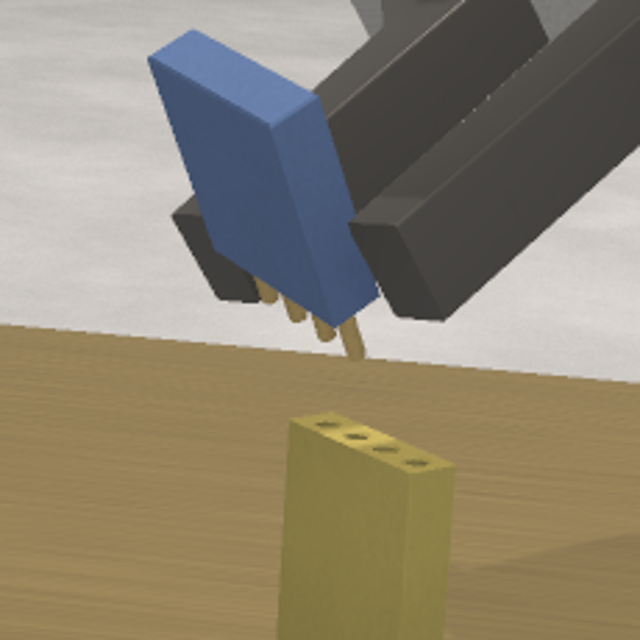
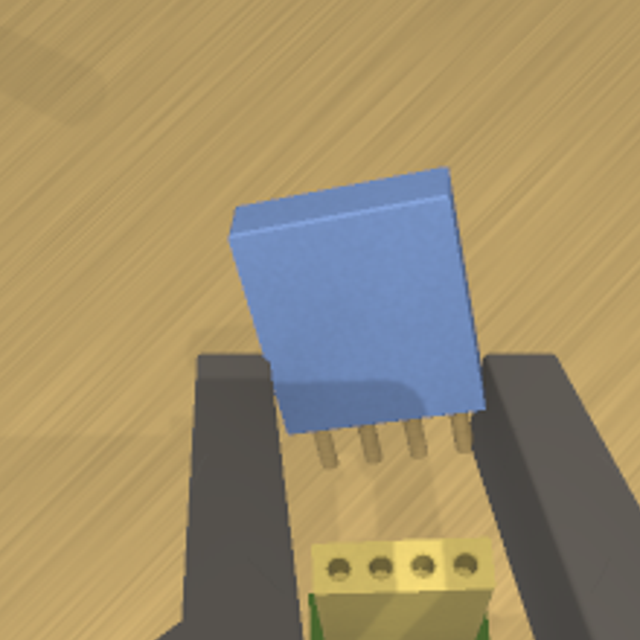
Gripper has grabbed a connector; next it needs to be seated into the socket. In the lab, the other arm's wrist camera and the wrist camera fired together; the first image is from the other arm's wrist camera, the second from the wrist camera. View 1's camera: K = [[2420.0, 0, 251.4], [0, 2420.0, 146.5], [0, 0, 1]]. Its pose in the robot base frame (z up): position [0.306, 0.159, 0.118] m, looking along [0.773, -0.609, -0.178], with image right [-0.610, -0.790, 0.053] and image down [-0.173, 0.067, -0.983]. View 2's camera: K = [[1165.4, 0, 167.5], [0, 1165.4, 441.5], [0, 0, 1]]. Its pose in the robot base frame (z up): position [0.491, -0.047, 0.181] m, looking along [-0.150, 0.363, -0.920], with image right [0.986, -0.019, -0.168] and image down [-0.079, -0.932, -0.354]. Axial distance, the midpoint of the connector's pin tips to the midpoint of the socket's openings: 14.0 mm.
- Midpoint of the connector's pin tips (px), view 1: (313, 326)
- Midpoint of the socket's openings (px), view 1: (370, 441)
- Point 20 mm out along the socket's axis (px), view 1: (382, 262)
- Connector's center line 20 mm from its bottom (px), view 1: (264, 178)
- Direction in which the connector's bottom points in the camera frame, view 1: [0.26, 0.79, 0.56]
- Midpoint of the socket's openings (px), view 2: (401, 565)
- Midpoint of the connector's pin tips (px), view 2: (396, 456)
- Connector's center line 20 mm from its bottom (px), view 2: (362, 311)
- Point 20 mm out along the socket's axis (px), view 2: (404, 517)
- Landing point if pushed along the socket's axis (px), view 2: (395, 494)
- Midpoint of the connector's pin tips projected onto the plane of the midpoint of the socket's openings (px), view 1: (305, 453)

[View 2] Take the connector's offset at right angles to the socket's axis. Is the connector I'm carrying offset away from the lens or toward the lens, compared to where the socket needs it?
It's offset away from the lens.

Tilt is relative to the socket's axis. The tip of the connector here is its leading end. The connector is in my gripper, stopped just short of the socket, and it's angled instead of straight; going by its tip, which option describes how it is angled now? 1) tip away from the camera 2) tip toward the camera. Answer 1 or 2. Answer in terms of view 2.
2

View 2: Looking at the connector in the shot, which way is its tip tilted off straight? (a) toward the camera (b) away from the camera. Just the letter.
a

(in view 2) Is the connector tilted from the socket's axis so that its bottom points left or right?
Right

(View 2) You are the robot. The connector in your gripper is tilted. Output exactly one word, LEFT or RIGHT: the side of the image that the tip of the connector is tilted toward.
RIGHT

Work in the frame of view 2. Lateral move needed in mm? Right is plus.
1 mm

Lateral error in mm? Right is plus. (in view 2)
-1 mm

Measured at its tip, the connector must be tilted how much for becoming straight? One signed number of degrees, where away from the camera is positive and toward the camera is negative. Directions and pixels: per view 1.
-27°

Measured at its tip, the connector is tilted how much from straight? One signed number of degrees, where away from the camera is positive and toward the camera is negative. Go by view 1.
+27°

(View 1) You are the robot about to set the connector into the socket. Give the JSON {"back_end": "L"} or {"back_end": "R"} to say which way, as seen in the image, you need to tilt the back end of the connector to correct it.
{"back_end": "R"}
